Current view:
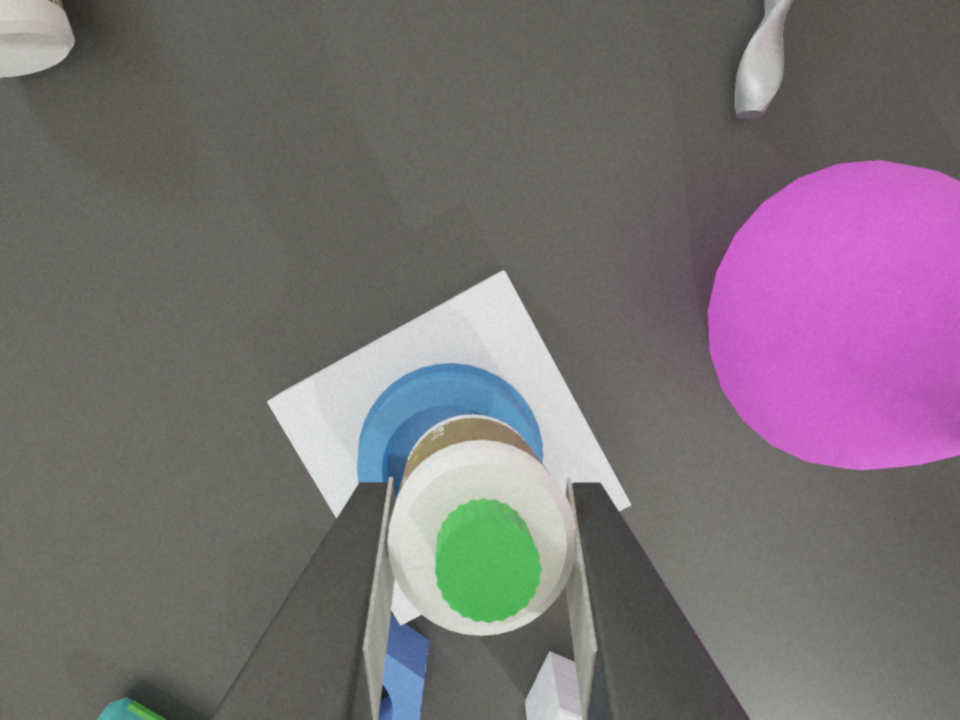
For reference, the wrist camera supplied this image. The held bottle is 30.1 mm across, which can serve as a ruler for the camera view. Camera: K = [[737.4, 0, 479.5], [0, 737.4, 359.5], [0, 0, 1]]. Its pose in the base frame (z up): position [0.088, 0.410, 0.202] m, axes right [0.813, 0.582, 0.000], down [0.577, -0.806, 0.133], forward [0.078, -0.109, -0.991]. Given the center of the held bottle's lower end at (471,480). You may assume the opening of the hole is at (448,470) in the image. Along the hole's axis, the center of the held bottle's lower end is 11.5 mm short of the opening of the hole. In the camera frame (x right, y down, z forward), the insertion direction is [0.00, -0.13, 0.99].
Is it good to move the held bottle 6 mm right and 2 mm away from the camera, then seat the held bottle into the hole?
Not yet. That move goes the wrong way. Swing the held bottle's tail end 2° left and 6° away from the camera, pivoting on its leading end. Move the held bottle 6 mm left and 2 mm away from the camera. Then slide it straight in.

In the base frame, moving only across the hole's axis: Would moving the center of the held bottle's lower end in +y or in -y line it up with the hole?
-y

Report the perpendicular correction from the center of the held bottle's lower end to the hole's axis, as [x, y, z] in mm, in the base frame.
[-4.0, -4.2, 0.0]

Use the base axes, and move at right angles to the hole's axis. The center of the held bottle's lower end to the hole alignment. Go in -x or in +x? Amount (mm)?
-x, 4 mm

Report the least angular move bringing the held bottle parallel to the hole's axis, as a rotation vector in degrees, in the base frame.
[6, 1, 0]
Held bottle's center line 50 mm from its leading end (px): (483,543)
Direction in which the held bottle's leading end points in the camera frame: [-0.05, -0.04, 1.00]
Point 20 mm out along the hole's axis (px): (444,497)
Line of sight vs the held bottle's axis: 12°
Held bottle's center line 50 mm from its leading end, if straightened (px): (467,573)
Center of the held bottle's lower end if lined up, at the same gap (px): (446,485)
